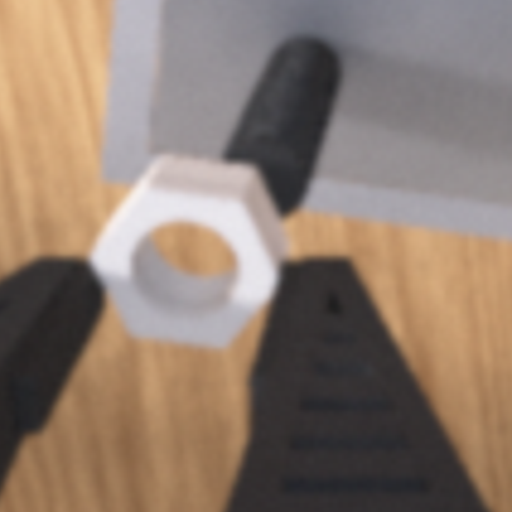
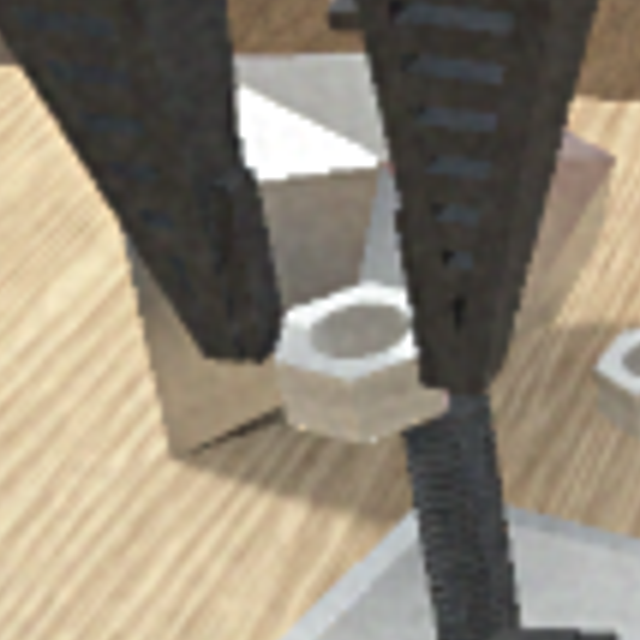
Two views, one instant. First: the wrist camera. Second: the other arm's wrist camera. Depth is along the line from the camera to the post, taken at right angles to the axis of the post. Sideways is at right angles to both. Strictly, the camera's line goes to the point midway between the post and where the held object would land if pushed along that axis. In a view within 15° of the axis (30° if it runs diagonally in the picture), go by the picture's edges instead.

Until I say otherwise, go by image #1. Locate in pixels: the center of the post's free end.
(261, 183)
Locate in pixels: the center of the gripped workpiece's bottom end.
(202, 230)
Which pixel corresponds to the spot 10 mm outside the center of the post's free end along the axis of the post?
(245, 226)
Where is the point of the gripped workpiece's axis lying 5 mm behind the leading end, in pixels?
(192, 253)
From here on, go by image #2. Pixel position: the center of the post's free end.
(443, 397)
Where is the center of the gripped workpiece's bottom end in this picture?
(371, 395)
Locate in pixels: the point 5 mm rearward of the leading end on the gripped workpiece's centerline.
(364, 357)
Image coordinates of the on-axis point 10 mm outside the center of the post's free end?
(431, 321)
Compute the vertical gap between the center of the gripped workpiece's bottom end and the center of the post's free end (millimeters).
2 mm
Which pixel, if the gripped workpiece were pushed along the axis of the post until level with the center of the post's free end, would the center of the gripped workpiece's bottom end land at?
(374, 412)
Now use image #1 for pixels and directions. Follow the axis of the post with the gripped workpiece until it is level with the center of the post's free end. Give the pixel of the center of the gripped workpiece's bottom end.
(206, 220)
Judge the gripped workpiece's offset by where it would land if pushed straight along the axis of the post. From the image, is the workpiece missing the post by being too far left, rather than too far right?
Yes
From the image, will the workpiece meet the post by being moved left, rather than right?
No
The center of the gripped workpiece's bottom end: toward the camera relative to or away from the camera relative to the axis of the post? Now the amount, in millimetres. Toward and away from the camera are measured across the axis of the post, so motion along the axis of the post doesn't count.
away, 6 mm
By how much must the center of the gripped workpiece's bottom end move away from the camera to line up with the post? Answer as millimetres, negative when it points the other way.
-6
